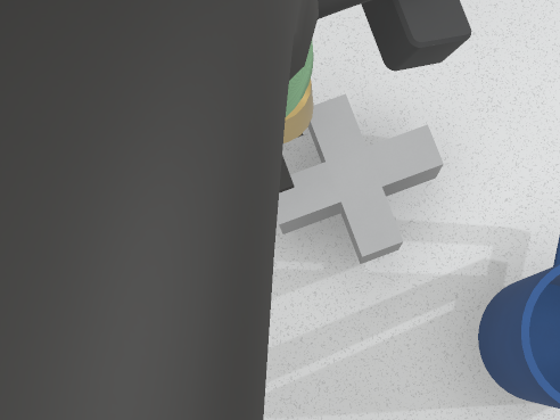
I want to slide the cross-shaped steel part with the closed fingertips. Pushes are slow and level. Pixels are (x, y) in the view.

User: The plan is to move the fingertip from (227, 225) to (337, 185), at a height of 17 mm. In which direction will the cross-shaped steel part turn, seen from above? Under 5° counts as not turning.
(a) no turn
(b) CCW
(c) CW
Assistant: a
